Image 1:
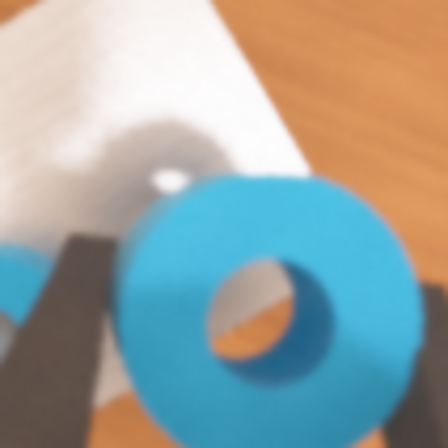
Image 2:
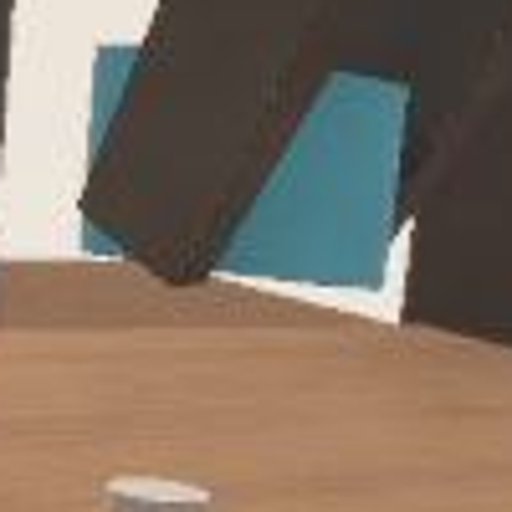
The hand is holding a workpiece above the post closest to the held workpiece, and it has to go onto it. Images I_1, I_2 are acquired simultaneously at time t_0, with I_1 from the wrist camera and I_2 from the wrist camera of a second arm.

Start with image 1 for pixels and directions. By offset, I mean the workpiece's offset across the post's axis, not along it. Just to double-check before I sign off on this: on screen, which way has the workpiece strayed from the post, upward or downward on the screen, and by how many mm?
Downward, 3.3 mm
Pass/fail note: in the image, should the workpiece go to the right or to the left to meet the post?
To the left
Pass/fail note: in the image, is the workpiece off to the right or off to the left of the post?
Off to the right
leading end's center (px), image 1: (237, 302)
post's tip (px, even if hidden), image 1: (179, 255)
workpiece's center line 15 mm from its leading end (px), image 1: (260, 316)
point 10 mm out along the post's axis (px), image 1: (182, 263)
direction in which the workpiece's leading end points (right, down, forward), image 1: [-0.07, -0.06, 1.00]
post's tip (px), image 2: (158, 490)
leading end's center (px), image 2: (232, 271)
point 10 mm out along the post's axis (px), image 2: (168, 400)
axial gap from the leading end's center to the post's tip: 24.0 mm
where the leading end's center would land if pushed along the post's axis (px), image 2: (208, 487)
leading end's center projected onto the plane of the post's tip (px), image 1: (223, 277)
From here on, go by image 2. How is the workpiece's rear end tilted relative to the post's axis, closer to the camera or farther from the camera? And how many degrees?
5.3° farther
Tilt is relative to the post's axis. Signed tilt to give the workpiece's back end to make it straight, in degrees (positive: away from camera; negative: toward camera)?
-5.3°
